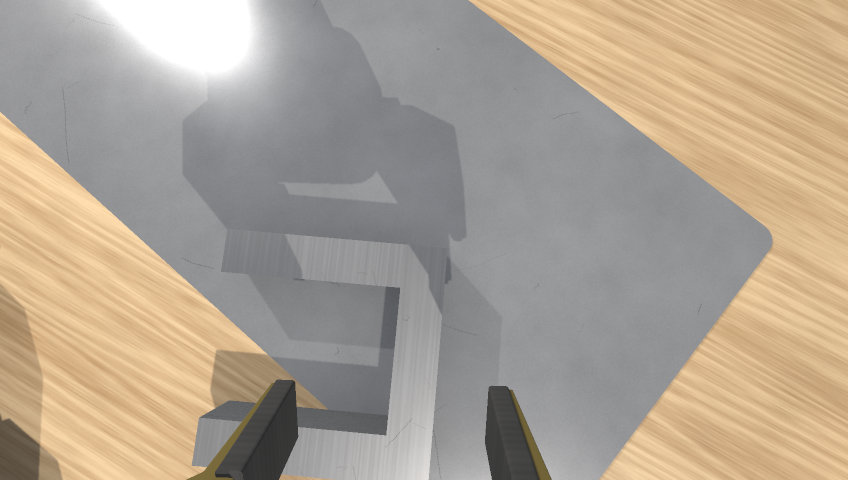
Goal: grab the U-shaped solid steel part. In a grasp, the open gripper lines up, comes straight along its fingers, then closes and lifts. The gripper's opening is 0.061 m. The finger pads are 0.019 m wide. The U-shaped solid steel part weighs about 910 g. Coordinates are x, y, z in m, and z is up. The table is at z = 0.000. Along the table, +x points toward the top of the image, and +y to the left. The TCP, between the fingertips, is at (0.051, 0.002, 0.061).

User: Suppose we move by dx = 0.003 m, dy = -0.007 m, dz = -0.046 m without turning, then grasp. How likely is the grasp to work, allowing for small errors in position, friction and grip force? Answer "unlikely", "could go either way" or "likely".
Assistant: could go either way
